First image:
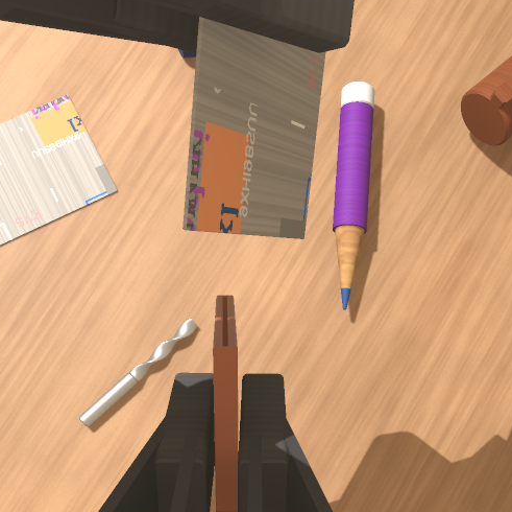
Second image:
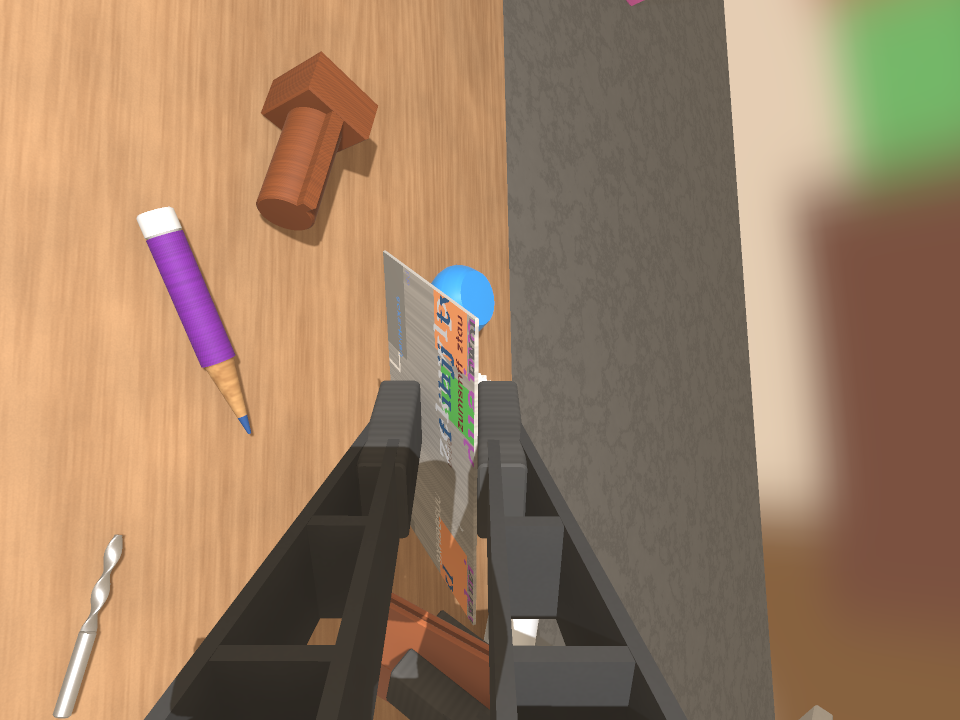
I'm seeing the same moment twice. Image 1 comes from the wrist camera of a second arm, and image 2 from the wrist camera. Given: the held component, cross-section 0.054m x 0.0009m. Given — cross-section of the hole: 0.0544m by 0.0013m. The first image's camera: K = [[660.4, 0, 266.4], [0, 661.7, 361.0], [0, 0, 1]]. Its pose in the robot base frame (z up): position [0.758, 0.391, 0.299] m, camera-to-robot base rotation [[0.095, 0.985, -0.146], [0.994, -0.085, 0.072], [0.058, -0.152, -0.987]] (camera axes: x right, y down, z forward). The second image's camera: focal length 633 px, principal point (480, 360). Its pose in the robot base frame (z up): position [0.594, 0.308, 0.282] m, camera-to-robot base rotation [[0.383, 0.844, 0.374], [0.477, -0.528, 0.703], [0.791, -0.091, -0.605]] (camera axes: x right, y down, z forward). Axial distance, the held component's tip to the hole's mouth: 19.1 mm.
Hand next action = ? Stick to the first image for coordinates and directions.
Tilt the held component's back end 6.0 degrees to the left and 4.1 degrees nearer to the camera, pivoting on its tip. Twist it 32.2 degrees anticlockwise, as seen from its back end. Shift the held component 0.66 cm to the left. Then slide it straight in.

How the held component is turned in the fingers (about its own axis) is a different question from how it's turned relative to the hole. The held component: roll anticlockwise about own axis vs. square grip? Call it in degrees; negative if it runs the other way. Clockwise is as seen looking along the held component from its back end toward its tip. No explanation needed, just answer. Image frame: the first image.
27.4
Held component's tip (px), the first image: (252, 235)
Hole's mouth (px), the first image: (225, 316)
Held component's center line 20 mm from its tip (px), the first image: (261, 144)
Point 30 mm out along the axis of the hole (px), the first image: (223, 186)
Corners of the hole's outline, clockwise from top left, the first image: (222, 296), (227, 296), (228, 344), (222, 344)
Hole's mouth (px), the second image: (421, 615)
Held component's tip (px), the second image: (432, 558)
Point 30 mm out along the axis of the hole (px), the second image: (417, 548)
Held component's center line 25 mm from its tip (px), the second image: (430, 489)
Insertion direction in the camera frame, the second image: [-0.02, 0.84, 0.55]
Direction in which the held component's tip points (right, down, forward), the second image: [-0.01, 0.90, 0.44]
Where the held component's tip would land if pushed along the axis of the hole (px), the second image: (434, 599)
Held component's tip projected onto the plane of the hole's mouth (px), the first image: (252, 316)
